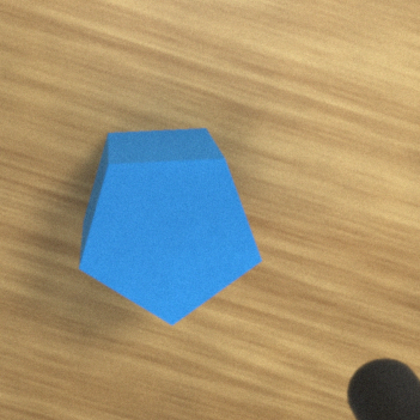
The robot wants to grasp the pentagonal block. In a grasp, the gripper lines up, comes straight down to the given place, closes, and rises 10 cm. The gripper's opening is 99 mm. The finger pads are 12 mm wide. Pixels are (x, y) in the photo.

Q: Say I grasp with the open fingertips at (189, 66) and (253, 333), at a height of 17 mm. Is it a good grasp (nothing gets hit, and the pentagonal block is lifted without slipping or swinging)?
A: Yes
